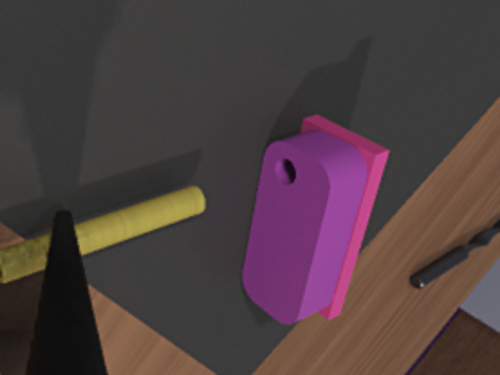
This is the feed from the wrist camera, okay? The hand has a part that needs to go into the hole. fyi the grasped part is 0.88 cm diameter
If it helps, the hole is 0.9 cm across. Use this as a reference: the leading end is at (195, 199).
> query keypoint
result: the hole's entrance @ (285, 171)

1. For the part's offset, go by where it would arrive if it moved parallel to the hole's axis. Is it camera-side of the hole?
No.
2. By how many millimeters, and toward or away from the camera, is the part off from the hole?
3 mm away from the camera.
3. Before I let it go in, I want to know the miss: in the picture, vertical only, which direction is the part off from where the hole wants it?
Up
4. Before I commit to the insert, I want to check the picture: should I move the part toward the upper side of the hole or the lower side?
Move it toward the lower side in the picture.
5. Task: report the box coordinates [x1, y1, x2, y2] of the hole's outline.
[275, 157, 295, 184]
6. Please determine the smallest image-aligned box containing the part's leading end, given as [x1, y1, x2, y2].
[186, 185, 205, 213]
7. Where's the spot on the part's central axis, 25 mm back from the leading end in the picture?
(128, 222)
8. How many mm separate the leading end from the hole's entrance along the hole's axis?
35 mm
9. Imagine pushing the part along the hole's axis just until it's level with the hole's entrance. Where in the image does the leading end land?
(278, 170)
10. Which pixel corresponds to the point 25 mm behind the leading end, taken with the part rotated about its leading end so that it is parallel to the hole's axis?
(128, 222)
